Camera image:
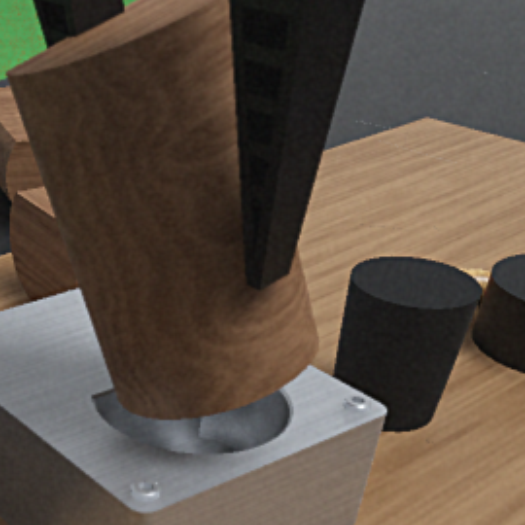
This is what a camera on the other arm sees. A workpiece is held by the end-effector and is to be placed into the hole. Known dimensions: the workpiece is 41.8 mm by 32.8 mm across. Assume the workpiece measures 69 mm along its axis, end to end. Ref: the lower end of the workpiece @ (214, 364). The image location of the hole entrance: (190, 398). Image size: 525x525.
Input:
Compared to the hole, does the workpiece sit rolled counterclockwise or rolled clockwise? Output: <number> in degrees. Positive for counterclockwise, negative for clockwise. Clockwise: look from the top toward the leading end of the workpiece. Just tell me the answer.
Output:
4
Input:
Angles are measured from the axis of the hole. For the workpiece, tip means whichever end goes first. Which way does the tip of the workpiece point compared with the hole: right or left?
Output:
Right
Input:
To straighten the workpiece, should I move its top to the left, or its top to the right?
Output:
Top to the right
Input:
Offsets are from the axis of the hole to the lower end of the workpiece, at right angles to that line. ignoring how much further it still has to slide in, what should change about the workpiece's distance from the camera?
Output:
make it farther
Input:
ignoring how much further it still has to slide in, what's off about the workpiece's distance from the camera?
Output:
it's too close
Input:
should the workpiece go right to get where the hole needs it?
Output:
no
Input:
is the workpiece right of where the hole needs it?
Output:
yes
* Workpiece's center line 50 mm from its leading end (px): (146, 130)
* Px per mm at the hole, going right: 4.6
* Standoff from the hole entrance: 13 mm
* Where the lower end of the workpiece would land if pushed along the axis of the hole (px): (205, 416)
